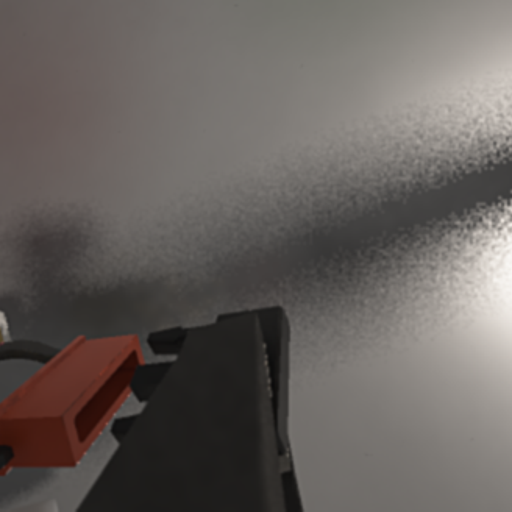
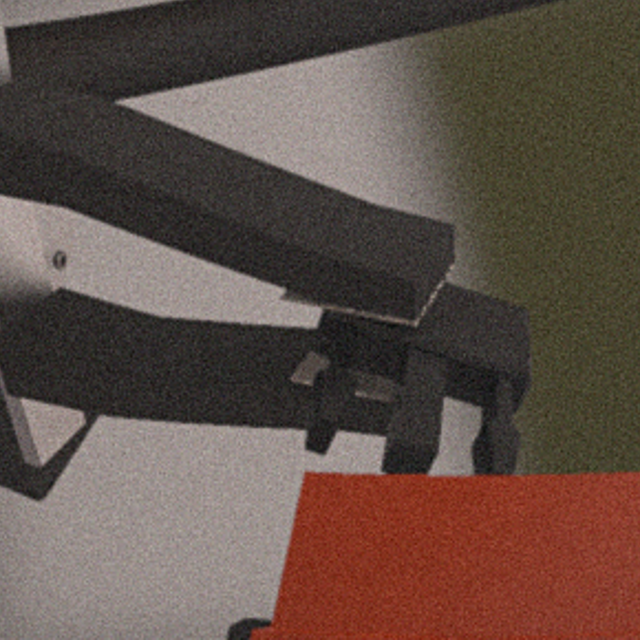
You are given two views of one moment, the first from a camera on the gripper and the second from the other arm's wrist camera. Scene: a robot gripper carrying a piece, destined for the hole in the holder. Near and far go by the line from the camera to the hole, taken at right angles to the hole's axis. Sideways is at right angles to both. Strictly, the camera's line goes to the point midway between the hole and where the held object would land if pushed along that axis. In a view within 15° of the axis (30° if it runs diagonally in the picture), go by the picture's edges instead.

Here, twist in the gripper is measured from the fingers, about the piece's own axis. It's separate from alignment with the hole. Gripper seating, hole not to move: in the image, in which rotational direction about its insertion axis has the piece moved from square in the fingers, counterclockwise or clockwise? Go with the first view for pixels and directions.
Counterclockwise

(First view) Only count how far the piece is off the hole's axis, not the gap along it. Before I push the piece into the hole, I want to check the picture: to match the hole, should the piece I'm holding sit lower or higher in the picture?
lower

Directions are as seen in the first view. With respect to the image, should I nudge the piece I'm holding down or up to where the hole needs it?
down

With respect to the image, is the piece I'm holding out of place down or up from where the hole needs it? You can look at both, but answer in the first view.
up

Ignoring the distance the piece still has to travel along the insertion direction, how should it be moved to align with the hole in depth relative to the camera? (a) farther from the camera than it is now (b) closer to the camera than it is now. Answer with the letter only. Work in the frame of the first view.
a

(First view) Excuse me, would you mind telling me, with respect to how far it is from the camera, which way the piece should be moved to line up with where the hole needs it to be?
Farther from the camera

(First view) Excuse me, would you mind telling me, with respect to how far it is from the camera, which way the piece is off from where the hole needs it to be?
Too near the camera

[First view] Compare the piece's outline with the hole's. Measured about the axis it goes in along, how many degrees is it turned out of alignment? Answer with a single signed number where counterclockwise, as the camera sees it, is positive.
+21 degrees

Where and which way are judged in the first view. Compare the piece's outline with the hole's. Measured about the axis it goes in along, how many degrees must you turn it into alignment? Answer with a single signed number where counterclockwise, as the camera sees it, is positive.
-21 degrees

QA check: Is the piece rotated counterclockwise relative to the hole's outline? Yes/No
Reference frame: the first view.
Yes
